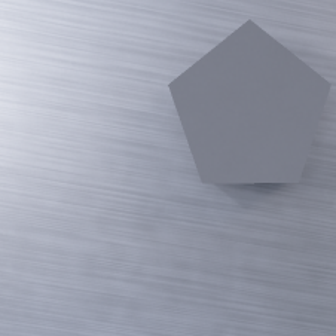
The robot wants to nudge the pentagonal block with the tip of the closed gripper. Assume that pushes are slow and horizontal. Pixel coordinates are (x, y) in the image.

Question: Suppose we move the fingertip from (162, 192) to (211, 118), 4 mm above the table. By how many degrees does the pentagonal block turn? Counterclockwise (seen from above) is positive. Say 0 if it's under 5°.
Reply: -18
